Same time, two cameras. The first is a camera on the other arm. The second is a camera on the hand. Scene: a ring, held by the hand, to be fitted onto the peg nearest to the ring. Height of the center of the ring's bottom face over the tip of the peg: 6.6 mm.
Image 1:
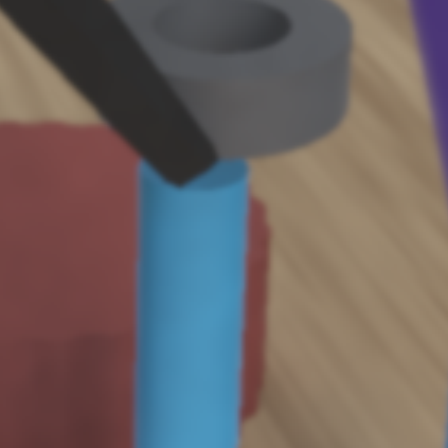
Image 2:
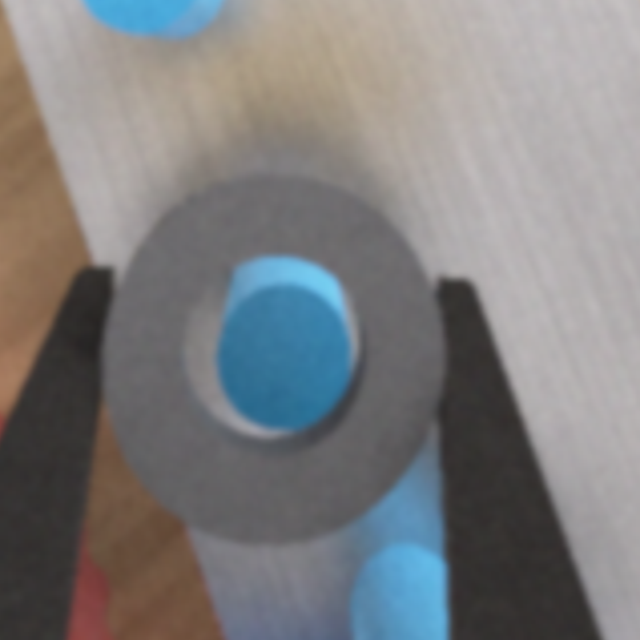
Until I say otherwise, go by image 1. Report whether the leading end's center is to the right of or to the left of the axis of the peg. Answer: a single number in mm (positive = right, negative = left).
+2.2
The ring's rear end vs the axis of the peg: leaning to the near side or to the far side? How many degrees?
Near side, 2 degrees
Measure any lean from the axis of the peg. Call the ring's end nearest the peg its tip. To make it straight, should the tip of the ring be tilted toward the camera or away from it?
The tip should be tilted 2° toward the camera.
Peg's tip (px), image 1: [193, 166]
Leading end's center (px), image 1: [219, 102]
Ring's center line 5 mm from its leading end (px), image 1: [221, 53]
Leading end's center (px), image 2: [271, 340]
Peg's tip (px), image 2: [284, 356]
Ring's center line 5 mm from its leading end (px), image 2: [273, 349]
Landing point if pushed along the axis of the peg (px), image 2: [272, 328]
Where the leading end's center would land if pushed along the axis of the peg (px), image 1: [217, 166]
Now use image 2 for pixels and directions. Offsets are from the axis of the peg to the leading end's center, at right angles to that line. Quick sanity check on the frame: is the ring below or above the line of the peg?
Above
